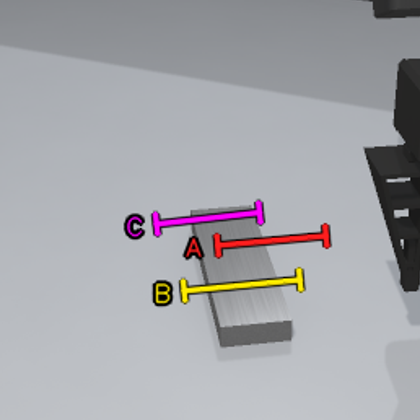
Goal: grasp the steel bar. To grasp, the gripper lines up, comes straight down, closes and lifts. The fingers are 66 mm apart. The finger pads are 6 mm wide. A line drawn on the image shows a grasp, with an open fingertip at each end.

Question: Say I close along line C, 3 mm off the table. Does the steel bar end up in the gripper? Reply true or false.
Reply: false
